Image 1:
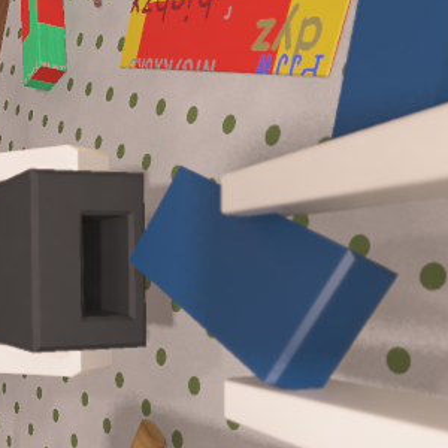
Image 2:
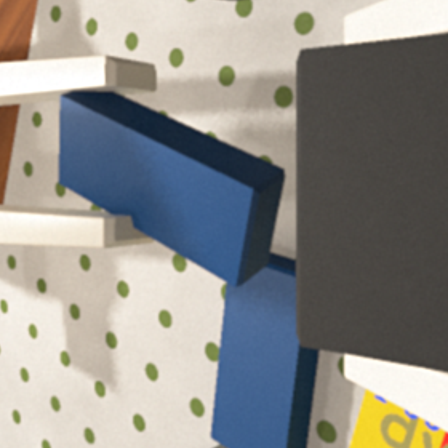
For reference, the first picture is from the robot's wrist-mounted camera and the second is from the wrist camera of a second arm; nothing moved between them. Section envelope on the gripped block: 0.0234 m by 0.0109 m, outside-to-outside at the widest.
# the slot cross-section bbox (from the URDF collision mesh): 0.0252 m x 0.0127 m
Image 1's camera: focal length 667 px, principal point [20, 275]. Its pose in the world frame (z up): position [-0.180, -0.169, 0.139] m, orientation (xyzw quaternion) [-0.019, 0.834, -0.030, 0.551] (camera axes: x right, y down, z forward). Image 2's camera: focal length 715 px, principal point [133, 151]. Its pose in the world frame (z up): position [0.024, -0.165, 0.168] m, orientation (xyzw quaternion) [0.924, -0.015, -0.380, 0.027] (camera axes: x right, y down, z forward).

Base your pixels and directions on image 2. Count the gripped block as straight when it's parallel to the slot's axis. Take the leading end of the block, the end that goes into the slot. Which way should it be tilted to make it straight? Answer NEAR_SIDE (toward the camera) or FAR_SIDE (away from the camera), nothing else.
NEAR_SIDE
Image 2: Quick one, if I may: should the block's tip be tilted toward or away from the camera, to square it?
Toward
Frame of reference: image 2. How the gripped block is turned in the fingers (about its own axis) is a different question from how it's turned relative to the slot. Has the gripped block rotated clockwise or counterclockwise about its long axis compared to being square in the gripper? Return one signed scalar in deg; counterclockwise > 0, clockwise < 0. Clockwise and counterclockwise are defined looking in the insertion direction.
-22
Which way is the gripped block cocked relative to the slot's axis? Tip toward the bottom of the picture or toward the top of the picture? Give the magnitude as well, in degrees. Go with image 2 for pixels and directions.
22° down
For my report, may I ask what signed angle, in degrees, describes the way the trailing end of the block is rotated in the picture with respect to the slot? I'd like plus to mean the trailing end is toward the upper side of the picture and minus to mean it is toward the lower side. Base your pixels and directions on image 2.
+22°
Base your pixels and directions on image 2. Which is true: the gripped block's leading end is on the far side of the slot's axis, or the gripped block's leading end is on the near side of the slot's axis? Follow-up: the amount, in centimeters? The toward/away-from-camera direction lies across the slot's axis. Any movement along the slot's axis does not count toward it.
0.66 cm to the far side
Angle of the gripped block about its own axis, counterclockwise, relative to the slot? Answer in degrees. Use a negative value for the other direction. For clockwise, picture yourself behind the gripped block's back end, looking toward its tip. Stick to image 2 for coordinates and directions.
-21
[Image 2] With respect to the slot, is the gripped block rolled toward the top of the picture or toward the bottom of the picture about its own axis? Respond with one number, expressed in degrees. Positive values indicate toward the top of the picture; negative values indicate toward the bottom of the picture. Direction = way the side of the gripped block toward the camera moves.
-21
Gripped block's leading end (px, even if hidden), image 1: [171, 221]
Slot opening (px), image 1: [107, 265]
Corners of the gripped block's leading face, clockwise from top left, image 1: [179, 169], [211, 185], [163, 269], [132, 256]
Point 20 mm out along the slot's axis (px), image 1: [148, 263]
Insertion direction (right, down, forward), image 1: [-0.32, 0.01, 0.95]
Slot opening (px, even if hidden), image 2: [346, 185]
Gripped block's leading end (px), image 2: [263, 231]
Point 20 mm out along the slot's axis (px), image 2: [246, 183]
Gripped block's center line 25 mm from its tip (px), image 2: [166, 180]
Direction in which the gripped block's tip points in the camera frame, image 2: [0.74, 0.37, -0.56]
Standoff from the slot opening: 1.97 cm
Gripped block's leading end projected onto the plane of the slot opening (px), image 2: [361, 238]
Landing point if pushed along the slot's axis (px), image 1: [129, 227]
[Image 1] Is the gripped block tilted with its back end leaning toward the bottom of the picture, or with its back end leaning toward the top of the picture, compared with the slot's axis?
Down
